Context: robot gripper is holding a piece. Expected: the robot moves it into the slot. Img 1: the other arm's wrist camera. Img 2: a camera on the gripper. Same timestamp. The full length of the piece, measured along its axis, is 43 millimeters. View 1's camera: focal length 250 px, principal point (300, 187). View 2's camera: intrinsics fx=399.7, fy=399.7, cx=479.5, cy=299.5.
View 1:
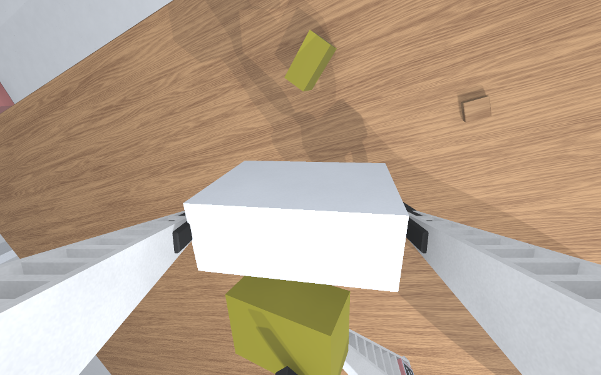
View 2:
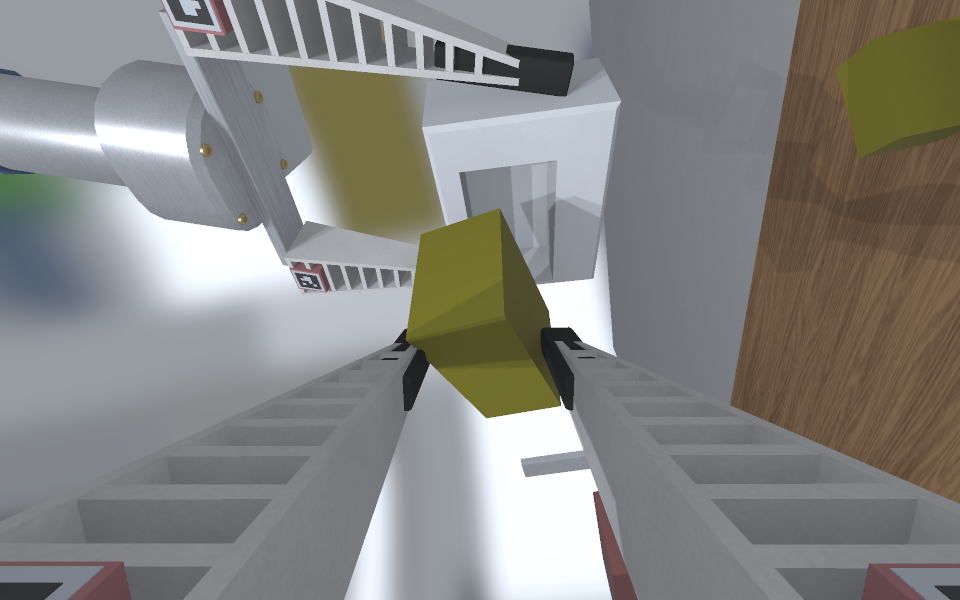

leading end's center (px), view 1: (287, 292)
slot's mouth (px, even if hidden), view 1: (289, 245)
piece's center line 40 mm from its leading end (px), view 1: (291, 348)
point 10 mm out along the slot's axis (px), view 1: (290, 261)
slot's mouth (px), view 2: (512, 234)
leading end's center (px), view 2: (491, 276)
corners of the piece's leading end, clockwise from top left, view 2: (420, 234), (499, 207), (548, 310), (485, 325)
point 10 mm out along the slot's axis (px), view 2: (514, 250)
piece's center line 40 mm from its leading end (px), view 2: (493, 368)
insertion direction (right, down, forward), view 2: [-0.03, -0.78, 0.62]
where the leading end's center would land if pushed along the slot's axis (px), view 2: (488, 236)
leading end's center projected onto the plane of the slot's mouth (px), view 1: (284, 257)
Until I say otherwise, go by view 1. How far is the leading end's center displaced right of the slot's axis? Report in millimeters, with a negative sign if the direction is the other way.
-2.7
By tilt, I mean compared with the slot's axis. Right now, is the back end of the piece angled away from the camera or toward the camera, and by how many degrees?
Toward the camera, 2 degrees
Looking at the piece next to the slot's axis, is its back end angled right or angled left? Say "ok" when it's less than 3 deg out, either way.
ok
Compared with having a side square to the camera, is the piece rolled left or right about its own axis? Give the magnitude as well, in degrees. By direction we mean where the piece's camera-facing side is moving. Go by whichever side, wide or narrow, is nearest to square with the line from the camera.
left, 33 deg
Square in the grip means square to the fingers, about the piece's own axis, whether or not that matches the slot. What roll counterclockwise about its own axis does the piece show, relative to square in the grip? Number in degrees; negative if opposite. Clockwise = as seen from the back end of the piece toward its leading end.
22
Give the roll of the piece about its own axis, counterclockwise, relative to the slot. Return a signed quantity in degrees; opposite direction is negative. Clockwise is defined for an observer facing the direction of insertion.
16
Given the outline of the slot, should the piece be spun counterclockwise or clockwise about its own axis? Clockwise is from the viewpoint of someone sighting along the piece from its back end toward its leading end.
clockwise
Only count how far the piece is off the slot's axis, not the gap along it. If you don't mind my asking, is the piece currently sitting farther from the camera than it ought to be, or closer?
closer
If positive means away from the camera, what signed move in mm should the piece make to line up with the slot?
+9.6 mm
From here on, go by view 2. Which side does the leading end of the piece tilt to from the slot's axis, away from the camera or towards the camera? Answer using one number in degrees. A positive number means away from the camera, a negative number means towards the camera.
1
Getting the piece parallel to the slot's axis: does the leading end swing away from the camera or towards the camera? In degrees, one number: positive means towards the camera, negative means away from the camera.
1
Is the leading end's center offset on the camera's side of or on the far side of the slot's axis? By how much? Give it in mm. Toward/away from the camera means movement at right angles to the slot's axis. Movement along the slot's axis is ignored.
far side, 0.1 mm
